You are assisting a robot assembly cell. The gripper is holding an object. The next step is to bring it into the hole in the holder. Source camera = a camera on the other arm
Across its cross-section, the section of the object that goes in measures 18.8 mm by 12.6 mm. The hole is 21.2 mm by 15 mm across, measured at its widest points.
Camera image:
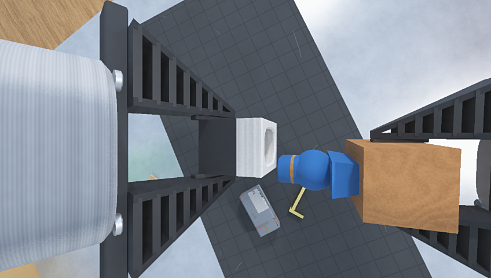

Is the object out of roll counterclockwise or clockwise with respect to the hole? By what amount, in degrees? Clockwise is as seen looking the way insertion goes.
counterclockwise, 3°

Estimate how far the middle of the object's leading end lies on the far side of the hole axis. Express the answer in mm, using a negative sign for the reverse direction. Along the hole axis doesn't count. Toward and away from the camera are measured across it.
20.7

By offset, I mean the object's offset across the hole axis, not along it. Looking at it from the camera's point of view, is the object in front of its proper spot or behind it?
behind

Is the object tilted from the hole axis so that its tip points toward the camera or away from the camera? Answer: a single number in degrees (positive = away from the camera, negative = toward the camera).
0
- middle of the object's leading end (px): [280, 167]
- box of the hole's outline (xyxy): [264, 128, 275, 164]
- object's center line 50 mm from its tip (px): [394, 173]
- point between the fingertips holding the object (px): [370, 171]
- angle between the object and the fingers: 1°
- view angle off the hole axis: 78°
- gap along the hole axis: 1.1 mm
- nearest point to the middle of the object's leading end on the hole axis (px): [273, 146]
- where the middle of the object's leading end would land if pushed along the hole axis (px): [278, 167]
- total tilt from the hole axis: 0°
